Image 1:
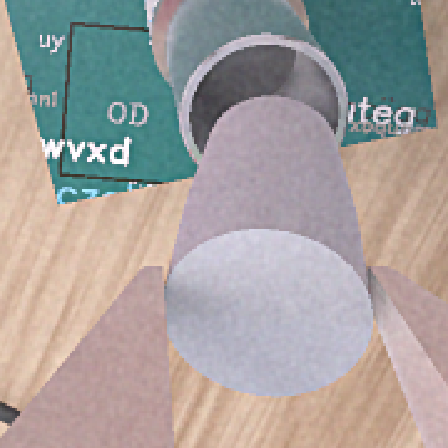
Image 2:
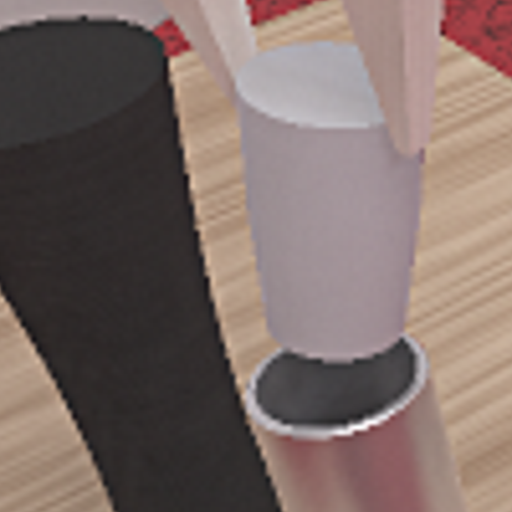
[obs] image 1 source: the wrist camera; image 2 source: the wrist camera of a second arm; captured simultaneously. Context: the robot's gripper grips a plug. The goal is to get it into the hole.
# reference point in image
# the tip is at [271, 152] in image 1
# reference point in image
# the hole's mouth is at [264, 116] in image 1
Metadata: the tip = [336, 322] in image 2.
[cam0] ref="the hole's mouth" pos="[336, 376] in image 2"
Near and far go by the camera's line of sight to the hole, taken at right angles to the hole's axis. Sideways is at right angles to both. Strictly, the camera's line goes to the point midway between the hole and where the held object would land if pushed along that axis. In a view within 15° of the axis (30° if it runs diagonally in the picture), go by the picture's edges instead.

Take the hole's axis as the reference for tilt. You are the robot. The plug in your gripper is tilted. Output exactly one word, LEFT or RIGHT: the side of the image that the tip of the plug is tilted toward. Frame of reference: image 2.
LEFT

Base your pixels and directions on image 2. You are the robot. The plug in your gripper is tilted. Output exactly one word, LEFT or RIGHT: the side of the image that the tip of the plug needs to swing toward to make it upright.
RIGHT

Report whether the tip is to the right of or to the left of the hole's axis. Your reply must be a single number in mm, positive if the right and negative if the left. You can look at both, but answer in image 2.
2

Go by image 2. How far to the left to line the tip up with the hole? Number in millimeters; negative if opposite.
2

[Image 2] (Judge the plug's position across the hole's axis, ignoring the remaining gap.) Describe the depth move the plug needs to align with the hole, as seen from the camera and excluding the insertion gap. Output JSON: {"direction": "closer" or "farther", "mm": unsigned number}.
{"direction": "closer", "mm": 2}
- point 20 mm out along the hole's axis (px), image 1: [286, 168]
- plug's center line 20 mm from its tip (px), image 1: [268, 233]
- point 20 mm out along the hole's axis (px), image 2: [299, 257]
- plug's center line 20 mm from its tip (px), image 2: [334, 195]
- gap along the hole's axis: 7 mm
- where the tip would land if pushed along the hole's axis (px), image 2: [349, 364]
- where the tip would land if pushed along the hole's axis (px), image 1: [264, 134]

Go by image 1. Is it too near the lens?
No

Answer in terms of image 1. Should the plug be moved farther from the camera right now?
No
